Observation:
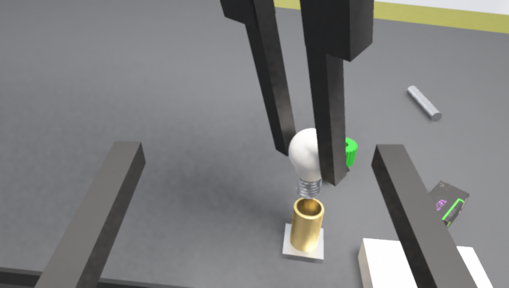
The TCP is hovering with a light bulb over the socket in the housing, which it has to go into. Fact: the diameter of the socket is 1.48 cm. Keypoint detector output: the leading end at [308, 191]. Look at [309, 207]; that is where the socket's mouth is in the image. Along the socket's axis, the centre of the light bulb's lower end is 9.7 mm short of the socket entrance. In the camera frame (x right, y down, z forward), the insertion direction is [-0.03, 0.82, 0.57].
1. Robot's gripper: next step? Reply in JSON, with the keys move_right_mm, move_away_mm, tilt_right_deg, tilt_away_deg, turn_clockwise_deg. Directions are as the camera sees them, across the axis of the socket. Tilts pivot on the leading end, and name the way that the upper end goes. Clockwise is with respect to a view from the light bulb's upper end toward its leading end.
{"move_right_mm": 1.8, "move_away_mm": -2.7, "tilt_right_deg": 3, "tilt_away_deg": 4, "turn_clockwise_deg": 0}
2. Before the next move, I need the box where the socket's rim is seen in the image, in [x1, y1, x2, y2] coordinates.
[296, 198, 321, 216]
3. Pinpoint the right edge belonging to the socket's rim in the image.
[321, 209]
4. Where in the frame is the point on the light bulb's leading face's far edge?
[309, 183]
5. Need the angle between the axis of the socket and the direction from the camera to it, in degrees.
46°
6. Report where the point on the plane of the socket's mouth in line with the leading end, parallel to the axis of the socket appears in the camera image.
[306, 203]
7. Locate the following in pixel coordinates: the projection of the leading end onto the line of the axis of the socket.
[311, 194]
